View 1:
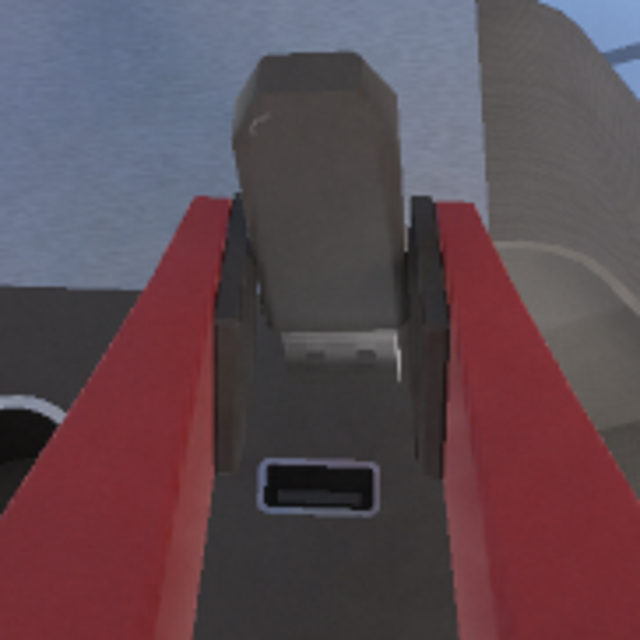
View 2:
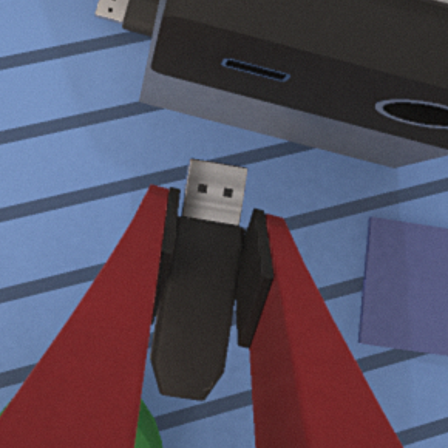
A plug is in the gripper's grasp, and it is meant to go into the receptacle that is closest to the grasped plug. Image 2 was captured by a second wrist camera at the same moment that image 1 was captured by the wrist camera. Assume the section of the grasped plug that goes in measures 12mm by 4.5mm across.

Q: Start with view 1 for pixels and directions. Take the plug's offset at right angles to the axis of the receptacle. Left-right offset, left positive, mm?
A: -2.6 mm

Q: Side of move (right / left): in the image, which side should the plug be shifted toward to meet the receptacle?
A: Left

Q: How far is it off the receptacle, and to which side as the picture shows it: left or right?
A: 2.6 mm to the right

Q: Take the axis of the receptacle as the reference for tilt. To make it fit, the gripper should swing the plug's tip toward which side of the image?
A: Left

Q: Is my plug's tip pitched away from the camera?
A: No.

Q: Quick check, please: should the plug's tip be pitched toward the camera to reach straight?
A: No

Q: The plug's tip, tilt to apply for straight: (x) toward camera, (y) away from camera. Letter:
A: y

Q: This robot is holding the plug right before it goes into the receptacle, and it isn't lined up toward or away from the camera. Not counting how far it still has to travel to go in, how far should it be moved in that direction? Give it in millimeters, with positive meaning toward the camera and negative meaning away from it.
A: +4.7 mm

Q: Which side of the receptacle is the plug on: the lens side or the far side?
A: the far side

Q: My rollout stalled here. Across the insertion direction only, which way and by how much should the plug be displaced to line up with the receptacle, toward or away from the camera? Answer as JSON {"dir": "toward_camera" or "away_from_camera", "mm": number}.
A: {"dir": "toward_camera", "mm": 4.7}
